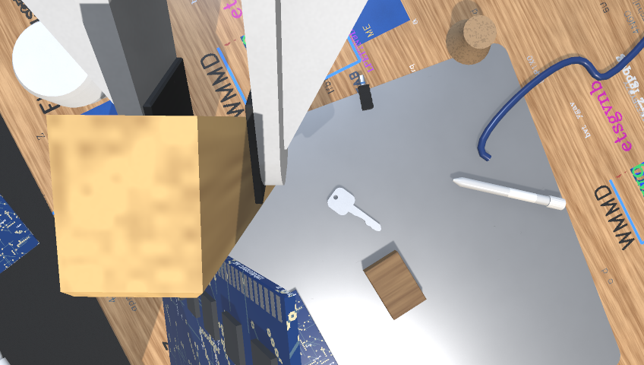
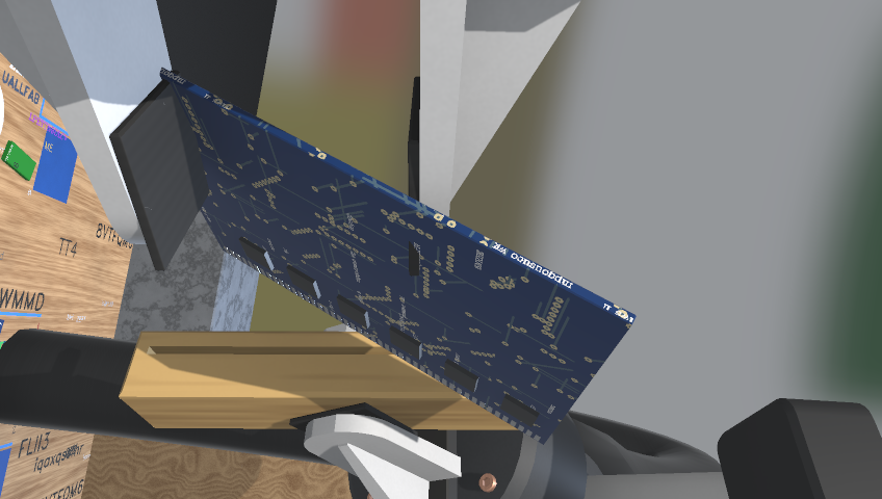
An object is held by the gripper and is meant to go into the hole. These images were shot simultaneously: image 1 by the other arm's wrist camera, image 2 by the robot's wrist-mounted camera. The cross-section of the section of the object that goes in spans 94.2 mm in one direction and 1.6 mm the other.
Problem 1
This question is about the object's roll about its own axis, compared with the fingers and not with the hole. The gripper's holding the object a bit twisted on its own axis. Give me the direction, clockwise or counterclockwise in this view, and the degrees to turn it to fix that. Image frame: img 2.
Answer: Counterclockwise, 31°
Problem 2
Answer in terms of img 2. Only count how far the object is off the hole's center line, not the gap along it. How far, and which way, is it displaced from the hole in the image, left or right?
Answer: 8.9 mm right
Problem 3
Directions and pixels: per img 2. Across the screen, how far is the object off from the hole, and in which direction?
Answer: 8.9 mm to the right
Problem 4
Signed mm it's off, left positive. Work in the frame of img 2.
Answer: -8.9 mm
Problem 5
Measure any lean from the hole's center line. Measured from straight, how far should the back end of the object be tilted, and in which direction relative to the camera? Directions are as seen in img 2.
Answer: 6°, away from the camera
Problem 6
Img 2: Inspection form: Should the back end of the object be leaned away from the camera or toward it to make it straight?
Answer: The back end should be leaned 6° away from the camera.
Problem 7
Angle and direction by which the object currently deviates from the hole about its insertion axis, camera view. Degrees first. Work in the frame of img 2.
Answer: 31° clockwise
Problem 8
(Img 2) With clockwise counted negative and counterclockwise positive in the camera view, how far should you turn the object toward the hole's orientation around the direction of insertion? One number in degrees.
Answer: +31°
